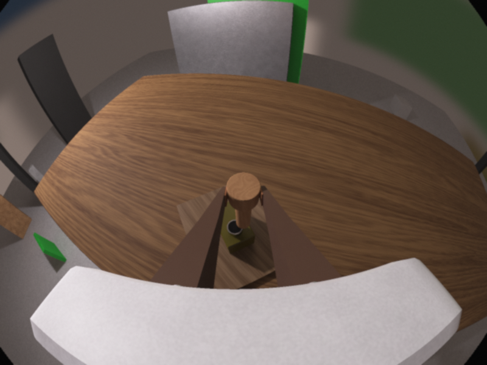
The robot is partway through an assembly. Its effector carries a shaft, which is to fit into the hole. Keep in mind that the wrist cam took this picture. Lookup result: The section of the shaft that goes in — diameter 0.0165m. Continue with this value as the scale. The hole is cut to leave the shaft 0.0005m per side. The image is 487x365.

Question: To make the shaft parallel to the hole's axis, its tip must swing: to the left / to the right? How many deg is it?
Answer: right, 1°

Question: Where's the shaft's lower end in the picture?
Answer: (243, 222)

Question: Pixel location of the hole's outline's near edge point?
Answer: (235, 233)

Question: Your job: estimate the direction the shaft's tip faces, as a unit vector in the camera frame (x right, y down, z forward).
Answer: [0.02, 0.58, 0.82]

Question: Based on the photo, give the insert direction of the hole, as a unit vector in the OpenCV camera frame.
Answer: [0.04, 0.58, 0.82]

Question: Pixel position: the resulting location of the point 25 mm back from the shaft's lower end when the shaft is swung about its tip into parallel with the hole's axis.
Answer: (242, 213)

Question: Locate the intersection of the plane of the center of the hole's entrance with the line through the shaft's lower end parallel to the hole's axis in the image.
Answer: (243, 226)

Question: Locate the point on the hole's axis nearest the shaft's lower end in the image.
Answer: (234, 222)
